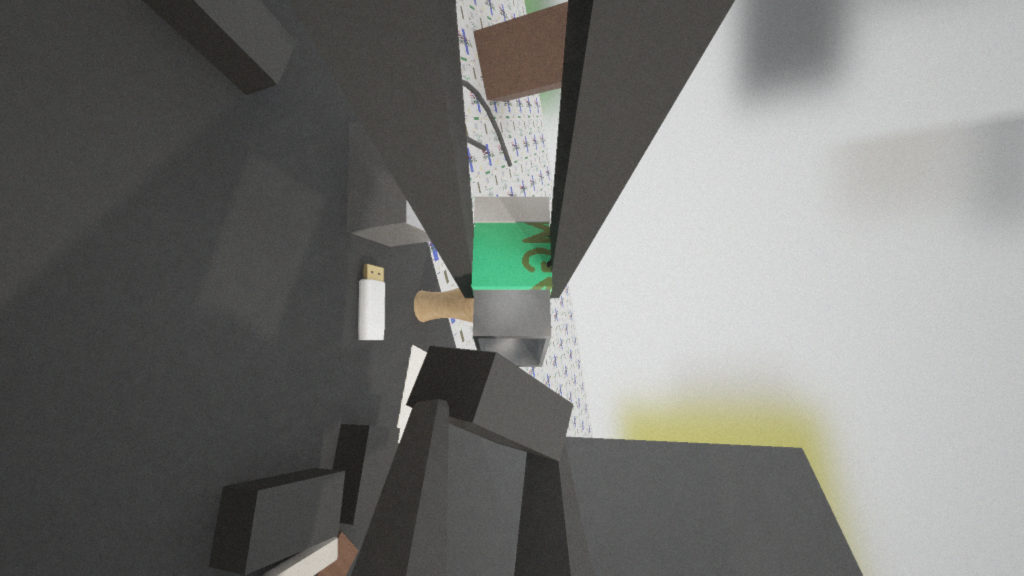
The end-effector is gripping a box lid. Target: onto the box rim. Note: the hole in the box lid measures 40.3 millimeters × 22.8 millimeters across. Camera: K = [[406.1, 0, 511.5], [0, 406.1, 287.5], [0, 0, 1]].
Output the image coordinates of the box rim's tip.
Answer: (511, 353)
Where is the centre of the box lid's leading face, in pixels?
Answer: (505, 375)
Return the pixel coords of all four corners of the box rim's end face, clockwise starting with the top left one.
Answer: (472, 335), (551, 335), (542, 367), (481, 367)
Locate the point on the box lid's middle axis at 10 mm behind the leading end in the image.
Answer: (495, 407)
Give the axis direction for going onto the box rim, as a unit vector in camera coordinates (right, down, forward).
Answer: [0.00, -0.92, 0.40]
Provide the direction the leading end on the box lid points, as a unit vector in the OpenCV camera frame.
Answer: [0.30, -0.87, 0.40]
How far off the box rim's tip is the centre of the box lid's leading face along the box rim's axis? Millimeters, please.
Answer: 7.5 mm
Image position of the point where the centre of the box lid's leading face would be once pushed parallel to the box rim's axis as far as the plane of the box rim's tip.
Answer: (505, 352)
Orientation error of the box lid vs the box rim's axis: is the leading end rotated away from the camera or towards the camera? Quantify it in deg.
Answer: 1 degree away
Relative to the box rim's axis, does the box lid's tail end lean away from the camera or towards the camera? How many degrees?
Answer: 1 degree towards
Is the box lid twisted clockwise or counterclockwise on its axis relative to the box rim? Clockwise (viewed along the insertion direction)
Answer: Counterclockwise
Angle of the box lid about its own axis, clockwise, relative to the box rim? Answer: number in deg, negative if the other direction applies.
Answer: -36
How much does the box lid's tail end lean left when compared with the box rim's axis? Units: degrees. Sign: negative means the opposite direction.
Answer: 17
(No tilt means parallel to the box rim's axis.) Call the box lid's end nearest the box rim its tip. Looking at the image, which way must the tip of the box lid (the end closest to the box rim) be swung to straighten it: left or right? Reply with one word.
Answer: left
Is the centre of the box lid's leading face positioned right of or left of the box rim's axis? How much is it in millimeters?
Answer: 2.1 mm left
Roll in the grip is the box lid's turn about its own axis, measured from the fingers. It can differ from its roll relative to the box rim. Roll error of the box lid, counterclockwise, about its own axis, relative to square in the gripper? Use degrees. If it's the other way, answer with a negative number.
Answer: -5
